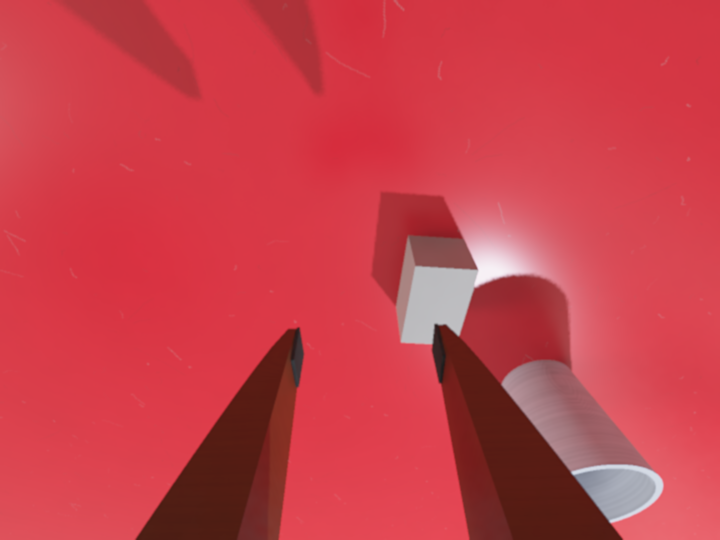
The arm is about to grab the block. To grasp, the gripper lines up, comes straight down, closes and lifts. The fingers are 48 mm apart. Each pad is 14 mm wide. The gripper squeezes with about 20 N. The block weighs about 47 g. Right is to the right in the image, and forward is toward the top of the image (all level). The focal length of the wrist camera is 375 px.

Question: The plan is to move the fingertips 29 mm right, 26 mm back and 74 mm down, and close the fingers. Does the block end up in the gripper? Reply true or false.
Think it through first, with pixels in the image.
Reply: Open fingertips: [372, 280] and [456, 278]
Their height above the table: 12 mm
Way in: a finger hits the block at [468, 289].
Answer: false

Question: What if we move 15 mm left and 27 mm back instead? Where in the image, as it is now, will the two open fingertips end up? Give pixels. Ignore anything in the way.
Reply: [270, 387] and [388, 384]

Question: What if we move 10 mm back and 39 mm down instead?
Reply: [314, 297] and [416, 294]

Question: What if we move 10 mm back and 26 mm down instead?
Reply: [311, 315] and [420, 312]

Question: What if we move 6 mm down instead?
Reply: [304, 328] and [429, 325]

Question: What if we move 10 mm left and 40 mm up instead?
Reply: [249, 443] and [421, 439]

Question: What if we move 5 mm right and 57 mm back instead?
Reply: [324, 431] and [430, 428]

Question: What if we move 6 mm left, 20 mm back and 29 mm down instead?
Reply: [300, 327] and [404, 324]
